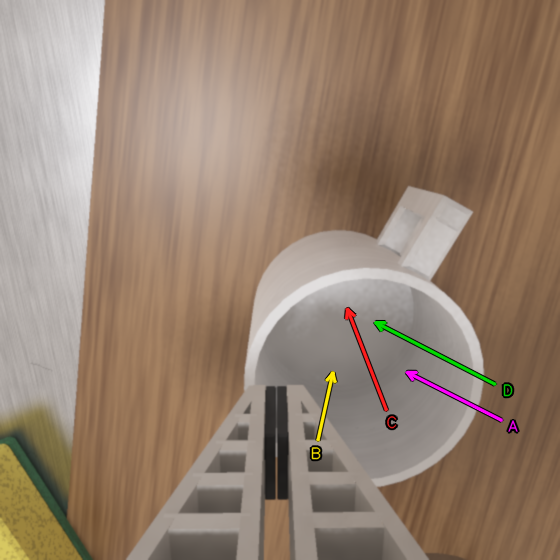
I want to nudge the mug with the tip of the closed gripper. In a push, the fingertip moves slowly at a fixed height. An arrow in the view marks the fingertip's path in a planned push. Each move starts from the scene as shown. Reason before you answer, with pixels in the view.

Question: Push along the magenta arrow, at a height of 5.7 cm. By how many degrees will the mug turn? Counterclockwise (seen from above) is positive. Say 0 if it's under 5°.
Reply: Center of mass: (352, 324)
Path: (501, 420) to (407, 372)
Looking along the push, its line passes 0.1 cm left of the center of mass.
That leaves almost no lever to turn it.
Answer: 0

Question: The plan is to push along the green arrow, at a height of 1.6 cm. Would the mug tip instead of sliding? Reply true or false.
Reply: Center of mass: (352, 324)
Path: (494, 384) to (376, 322)
The push is 1.6 cm up, and the edge of the base is 4.0 cm past the center of mass.
Tipping takes table friction over about 2.5, and most tables have less.
Answer: false
